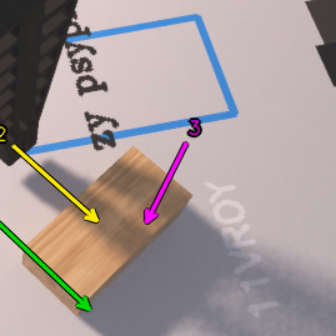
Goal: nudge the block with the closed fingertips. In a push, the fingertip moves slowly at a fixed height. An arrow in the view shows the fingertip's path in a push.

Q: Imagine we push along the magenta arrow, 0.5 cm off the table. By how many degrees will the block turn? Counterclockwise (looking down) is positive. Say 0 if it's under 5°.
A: -9
